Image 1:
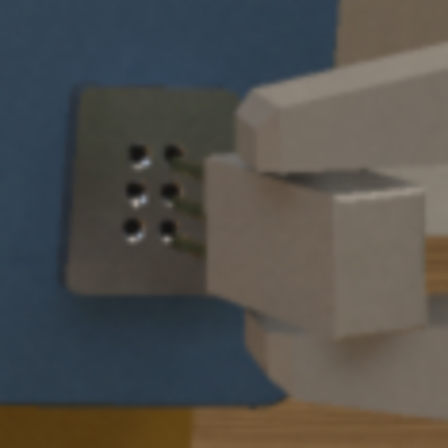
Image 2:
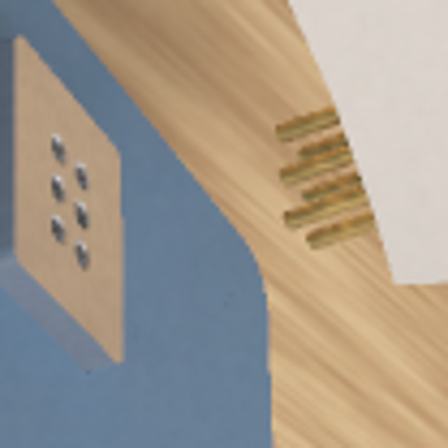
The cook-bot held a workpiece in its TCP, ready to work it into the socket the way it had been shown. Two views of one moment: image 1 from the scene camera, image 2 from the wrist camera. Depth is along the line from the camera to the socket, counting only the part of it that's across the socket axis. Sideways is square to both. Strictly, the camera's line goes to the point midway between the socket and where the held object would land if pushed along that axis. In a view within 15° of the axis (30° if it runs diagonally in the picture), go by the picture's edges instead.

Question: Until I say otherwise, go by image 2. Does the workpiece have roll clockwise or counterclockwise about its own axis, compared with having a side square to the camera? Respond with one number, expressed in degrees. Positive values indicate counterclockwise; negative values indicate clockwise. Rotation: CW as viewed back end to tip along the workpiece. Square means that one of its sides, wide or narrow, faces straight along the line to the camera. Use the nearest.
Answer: -33.4
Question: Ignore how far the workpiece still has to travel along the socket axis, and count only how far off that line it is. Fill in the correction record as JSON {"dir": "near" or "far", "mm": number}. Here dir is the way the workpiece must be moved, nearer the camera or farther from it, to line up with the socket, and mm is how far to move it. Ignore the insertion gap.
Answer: {"dir": "near", "mm": 0.9}
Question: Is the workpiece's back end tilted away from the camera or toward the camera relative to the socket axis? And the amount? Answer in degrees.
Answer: toward, 4.3°
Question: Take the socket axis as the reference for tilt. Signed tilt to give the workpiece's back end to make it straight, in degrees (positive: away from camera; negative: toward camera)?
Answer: +4.3°
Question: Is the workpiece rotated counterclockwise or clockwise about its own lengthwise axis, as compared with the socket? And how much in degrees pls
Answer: counterclockwise, 5.9°
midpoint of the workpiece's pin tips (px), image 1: (194, 201)
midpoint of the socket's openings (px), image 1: (153, 192)
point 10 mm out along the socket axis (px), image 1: (211, 216)
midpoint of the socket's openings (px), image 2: (70, 202)
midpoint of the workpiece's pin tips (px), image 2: (295, 188)
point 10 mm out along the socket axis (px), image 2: (239, 155)
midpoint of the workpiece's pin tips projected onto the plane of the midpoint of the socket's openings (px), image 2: (91, 245)
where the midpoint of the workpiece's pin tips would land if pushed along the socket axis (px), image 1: (124, 172)
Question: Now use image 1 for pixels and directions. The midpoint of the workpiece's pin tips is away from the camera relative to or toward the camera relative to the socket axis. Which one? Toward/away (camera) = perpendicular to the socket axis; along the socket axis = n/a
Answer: toward
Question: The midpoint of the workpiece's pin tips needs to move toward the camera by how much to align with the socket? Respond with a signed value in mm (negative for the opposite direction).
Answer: -2.5
